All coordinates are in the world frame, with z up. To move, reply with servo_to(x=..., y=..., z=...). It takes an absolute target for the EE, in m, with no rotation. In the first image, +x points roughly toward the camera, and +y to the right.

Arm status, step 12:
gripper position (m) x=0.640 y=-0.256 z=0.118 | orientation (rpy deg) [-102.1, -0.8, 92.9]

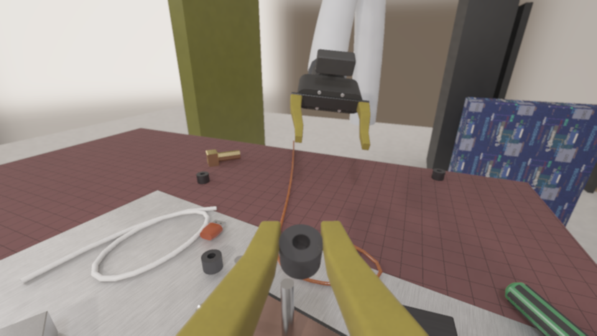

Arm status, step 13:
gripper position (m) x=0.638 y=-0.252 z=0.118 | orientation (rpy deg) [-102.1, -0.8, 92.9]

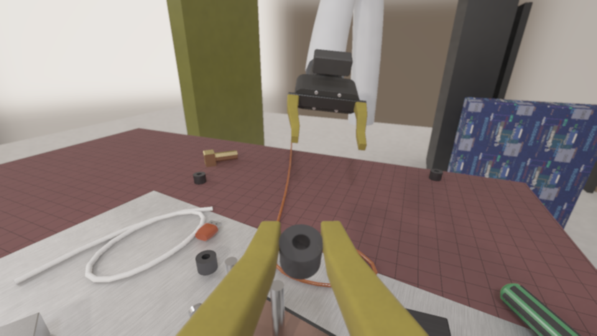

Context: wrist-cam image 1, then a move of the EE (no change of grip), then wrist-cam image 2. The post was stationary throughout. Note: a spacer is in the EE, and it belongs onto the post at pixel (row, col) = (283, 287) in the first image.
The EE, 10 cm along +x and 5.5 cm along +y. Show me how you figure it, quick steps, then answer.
Now at x=0.638 y=-0.252 z=0.118
Move by x=0.100 y=0.055 z=0.000
x: 0.638 + 0.100 = 0.738
y: -0.252 + 0.055 = -0.197
z: 0.118 + 0.000 = 0.118
Final answer: servo_to(x=0.738, y=-0.197, z=0.118)
